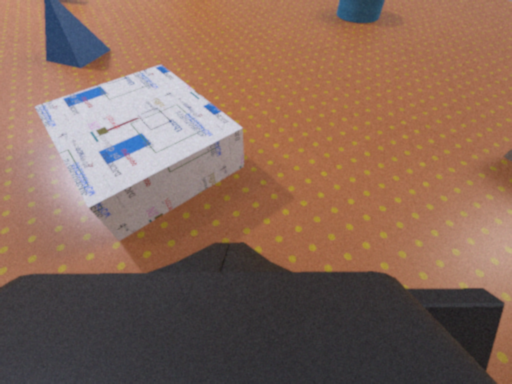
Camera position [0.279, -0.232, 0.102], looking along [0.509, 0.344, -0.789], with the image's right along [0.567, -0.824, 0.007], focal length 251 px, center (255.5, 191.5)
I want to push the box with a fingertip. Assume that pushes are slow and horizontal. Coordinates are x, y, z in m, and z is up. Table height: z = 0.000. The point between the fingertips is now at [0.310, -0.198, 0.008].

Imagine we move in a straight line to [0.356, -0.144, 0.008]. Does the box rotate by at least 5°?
Yes

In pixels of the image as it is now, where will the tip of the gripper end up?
[205, 137]
